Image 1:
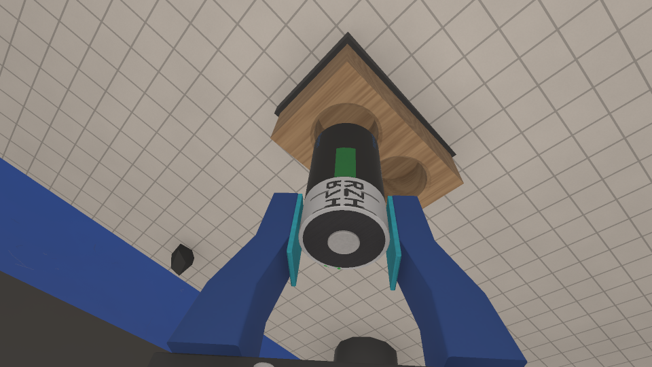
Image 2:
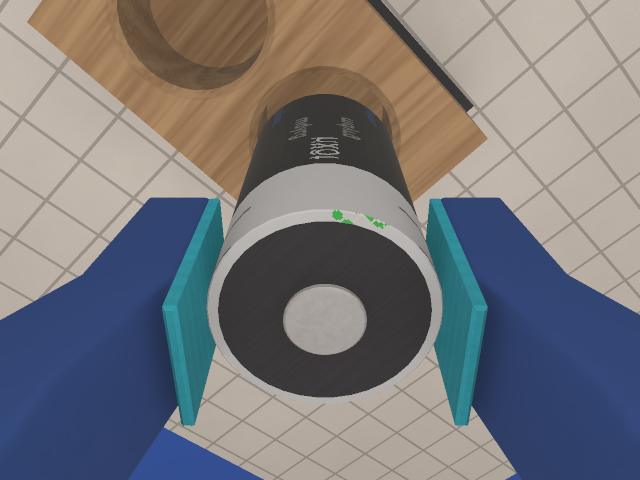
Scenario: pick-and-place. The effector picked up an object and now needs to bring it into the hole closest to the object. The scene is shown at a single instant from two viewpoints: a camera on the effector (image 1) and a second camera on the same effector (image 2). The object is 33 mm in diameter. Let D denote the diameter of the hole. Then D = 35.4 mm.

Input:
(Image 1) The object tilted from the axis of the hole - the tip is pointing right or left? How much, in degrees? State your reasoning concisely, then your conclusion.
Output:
Tip at (345, 151)
50 mm back along its center line: (344, 220)
If it were straight, that would be at (344, 219)
The difference has a component of 0.2 px left
At about 2.59 px/mm, that's 0.2 / 2.59 = 0.1 mm
Its tail end leans asin(0.1 / 50) = 0° that way
Answer: 0°
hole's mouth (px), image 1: (346, 137)
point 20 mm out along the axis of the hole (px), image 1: (345, 156)
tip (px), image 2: (324, 163)
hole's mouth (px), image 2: (324, 144)
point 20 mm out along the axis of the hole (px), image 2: (324, 172)
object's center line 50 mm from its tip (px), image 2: (324, 276)
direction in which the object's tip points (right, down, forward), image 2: [0.00, -0.47, 0.88]
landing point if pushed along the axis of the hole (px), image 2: (324, 143)
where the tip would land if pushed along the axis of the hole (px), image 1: (346, 137)
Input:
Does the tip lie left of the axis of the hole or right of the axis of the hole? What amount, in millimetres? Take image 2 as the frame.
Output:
left, 0.1 mm
